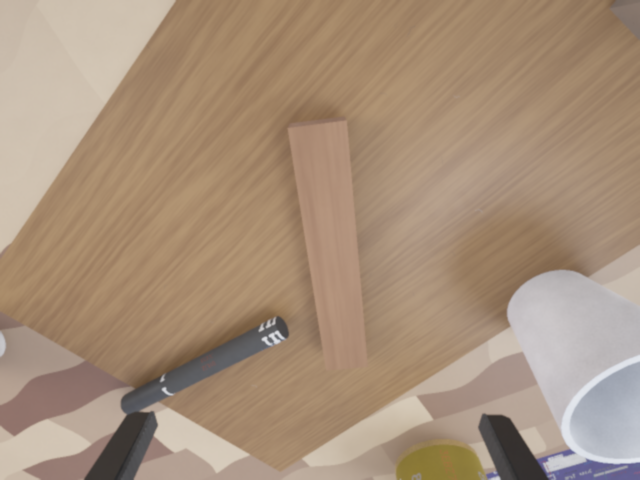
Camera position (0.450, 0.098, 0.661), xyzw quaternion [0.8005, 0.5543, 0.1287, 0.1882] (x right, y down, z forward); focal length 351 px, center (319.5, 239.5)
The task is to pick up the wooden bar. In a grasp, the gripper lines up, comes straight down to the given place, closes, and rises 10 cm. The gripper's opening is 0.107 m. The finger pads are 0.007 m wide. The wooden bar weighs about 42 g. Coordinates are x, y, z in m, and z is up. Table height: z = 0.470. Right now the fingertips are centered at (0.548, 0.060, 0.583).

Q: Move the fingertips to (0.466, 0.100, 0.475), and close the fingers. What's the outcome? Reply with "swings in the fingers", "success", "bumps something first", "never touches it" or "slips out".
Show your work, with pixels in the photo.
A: Open fingertips: (227, 97) and (445, 99)
Their height above the table: 0.005 m
Way in: clear.
Between the pads: nothing. They close 0.006 m to the side of it.
Answer: never touches it

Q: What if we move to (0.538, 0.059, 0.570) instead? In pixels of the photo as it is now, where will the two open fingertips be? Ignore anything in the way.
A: (153, 369) and (456, 371)
